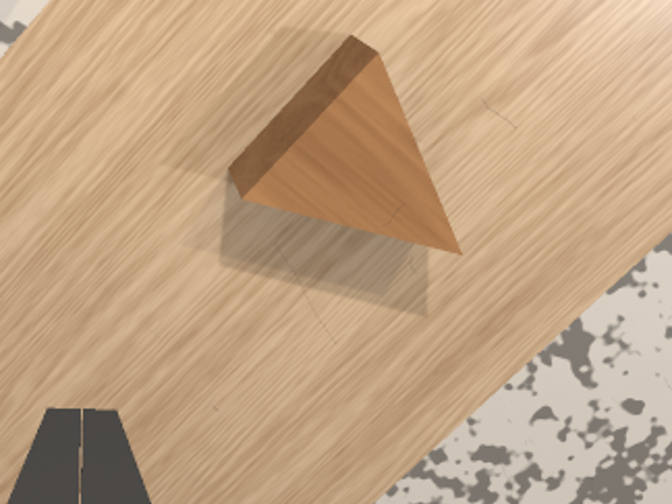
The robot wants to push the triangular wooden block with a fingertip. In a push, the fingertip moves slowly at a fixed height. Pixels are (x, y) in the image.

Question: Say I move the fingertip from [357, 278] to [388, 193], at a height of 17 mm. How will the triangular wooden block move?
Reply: It slides, and turns counterclockwise by about 25° (seen from above).
